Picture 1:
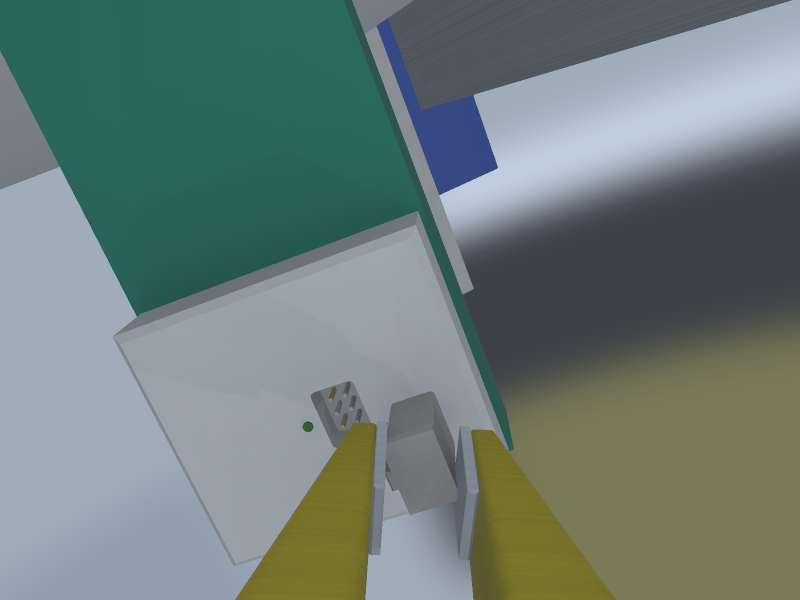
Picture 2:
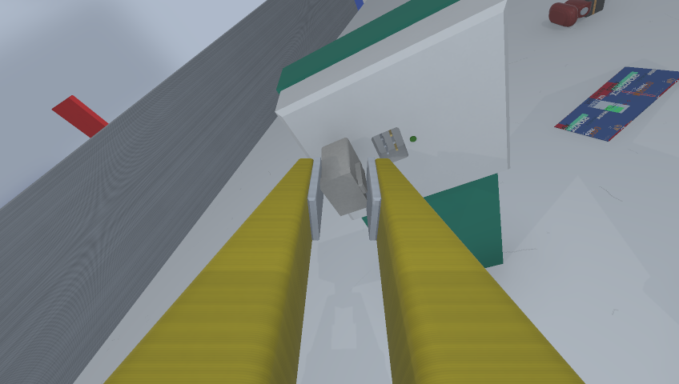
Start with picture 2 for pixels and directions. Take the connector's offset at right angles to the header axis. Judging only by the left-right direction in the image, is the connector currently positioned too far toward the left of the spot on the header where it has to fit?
Yes
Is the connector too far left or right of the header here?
left
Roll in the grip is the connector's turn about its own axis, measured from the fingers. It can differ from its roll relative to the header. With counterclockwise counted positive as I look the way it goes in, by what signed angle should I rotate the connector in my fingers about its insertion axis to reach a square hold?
-25°
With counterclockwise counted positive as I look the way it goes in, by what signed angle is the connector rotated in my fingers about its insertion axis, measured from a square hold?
25°
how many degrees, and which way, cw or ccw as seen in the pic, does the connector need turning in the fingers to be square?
25° cw
